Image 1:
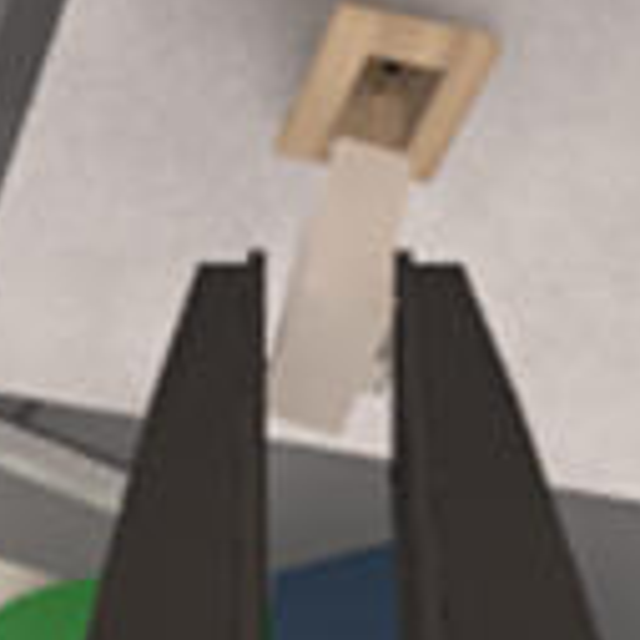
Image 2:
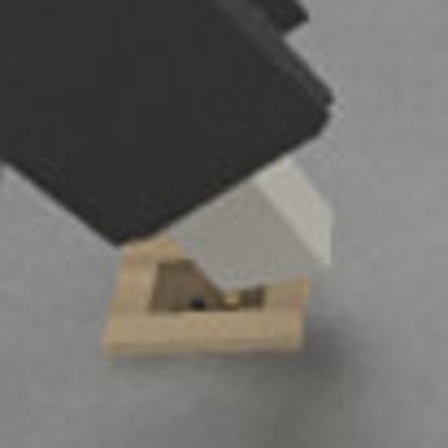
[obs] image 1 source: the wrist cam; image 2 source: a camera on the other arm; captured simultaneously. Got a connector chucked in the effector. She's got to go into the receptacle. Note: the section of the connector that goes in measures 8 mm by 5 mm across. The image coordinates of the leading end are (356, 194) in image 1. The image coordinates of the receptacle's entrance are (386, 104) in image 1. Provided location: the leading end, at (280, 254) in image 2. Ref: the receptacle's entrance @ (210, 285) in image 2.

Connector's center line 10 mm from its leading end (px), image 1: (338, 283)
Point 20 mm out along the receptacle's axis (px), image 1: (395, 361)
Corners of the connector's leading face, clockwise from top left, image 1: (339, 132), (413, 157), (373, 254), (300, 229)
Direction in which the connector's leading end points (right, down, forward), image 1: [0.14, -0.50, 0.85]
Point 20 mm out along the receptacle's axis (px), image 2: (150, 70)
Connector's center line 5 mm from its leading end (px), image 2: (248, 217)
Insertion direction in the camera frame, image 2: [0.02, 0.71, 0.70]
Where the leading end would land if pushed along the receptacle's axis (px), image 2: (287, 284)
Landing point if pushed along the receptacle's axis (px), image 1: (355, 157)
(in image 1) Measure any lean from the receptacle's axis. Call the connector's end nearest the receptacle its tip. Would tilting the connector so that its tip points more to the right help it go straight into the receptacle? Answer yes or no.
no
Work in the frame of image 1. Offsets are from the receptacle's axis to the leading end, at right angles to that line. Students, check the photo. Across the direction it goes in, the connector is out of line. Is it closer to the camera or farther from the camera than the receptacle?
Farther
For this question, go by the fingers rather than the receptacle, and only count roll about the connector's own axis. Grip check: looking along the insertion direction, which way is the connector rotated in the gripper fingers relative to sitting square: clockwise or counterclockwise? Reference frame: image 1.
Clockwise
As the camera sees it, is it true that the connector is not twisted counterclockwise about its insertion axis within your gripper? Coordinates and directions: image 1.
Yes
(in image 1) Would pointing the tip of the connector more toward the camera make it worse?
No
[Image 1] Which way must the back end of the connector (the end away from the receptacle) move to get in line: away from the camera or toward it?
Away from the camera
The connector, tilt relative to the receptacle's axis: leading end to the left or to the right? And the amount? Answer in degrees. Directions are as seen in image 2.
Right, 17 degrees
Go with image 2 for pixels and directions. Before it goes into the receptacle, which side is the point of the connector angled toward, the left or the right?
It's angled toward the right.
